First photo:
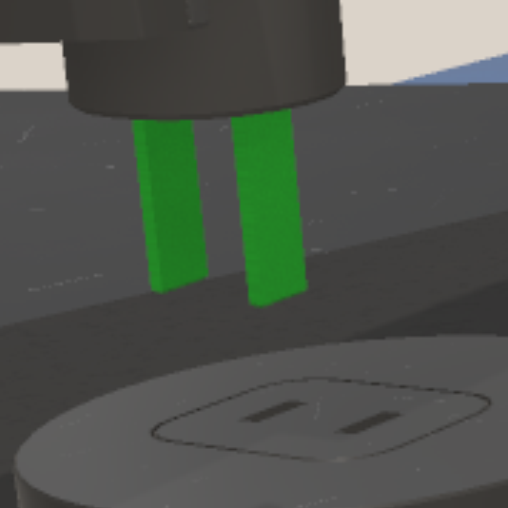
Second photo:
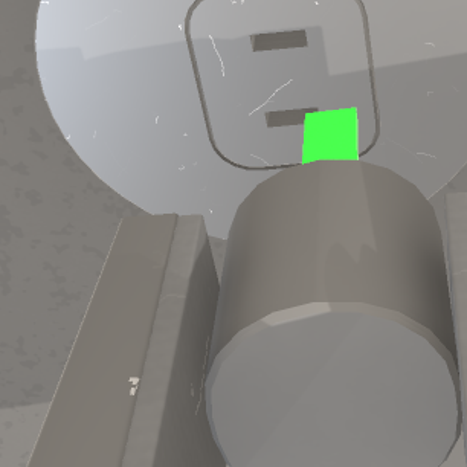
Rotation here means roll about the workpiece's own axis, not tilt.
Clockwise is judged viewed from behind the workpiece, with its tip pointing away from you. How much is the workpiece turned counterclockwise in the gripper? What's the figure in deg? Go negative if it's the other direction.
2

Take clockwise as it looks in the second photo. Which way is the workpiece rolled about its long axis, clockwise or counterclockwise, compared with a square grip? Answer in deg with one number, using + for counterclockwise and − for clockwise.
2

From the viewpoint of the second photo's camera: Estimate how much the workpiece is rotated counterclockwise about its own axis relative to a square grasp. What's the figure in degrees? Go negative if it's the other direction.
2
